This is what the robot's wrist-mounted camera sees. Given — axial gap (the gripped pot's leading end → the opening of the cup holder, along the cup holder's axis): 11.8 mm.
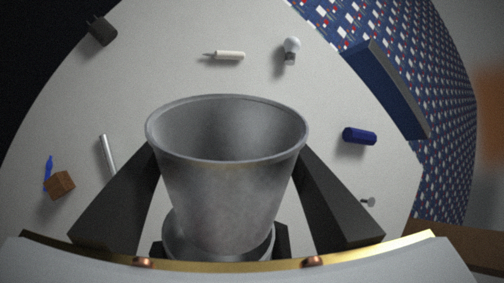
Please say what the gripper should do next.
It's lined up and straight, so guide it straight in.
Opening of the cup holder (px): (217, 227)
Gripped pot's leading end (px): (226, 217)
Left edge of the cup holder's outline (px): (164, 226)
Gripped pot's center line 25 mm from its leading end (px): (226, 180)
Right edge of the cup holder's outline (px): (271, 225)
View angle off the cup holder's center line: 39°
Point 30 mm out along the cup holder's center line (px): (216, 187)
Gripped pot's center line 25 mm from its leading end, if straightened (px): (226, 180)
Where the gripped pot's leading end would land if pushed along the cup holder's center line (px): (226, 231)
